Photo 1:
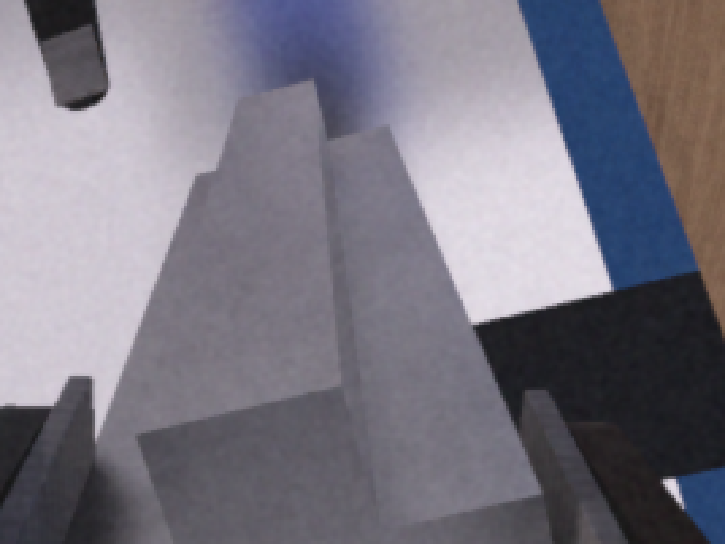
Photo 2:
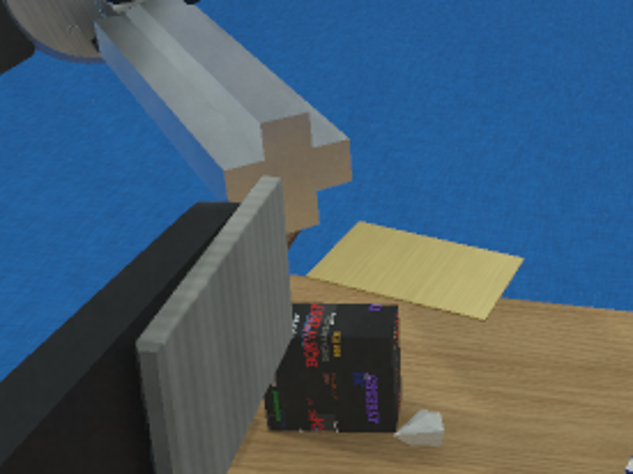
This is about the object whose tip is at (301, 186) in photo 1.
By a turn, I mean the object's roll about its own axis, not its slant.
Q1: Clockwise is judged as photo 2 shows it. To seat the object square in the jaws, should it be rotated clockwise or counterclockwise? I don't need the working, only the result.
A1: Counterclockwise

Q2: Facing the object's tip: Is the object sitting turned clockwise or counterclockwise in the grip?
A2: Clockwise

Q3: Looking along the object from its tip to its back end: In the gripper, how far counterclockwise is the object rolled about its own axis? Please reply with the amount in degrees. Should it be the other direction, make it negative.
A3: -17

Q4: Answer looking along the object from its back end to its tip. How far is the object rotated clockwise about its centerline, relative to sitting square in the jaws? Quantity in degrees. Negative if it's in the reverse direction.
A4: -17
